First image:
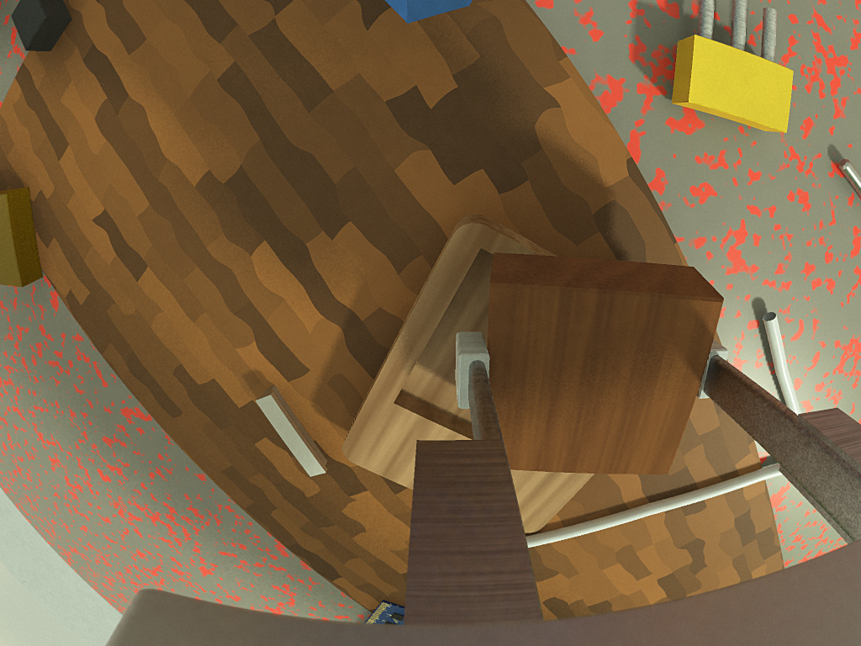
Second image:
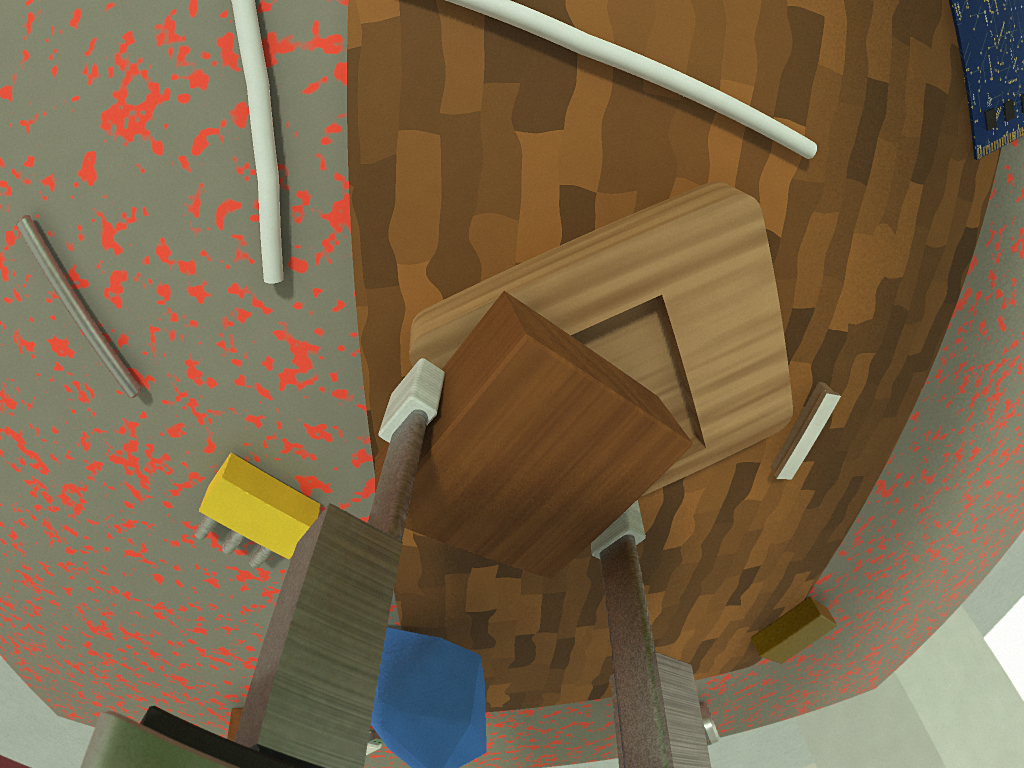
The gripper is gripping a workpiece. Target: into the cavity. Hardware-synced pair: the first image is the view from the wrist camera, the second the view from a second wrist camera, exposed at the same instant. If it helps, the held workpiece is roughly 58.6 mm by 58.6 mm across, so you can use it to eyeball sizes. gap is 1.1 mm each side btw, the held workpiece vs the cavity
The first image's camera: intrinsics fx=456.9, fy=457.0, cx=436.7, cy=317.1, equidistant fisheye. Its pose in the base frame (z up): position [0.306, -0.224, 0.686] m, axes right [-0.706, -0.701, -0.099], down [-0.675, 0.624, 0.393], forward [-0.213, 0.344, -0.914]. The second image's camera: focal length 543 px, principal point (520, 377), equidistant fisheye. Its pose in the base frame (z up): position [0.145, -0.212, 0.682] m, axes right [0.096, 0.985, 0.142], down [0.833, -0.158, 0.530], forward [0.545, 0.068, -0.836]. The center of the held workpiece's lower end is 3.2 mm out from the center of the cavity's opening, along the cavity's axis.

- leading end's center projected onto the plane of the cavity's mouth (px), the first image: (582, 344)
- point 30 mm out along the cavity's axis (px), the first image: (524, 431)
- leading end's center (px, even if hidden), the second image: (520, 425)
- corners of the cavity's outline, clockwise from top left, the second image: (454, 388), (662, 294), (705, 448), (538, 520)
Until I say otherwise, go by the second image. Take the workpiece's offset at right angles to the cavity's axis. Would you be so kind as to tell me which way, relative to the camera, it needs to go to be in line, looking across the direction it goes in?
Away from the camera
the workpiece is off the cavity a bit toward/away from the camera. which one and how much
toward, 10.0 mm
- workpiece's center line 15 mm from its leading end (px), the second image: (533, 460)
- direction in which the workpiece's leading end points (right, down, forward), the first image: [0.15, -0.44, 0.89]
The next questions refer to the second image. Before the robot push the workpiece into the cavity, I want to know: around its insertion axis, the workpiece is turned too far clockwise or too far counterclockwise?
Too far counterclockwise
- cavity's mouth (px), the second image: (594, 422)
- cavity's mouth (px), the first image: (518, 374)
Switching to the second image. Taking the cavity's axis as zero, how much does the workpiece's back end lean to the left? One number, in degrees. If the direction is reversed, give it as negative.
-4
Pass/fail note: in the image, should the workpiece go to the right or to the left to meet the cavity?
To the right
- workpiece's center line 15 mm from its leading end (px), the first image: (591, 376)
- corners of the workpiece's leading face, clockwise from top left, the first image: (496, 254), (689, 268), (650, 424), (488, 417)
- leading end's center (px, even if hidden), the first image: (584, 349)
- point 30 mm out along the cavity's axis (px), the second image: (623, 492)
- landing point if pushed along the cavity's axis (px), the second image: (518, 418)
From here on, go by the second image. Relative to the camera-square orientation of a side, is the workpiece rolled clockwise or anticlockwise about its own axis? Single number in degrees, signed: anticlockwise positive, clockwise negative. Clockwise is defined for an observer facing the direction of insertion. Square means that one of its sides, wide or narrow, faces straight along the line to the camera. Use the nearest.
35
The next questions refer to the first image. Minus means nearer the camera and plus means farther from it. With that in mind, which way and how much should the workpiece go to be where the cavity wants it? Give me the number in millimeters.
+4.5 mm
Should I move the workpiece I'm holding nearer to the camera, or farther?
I should move it farther.
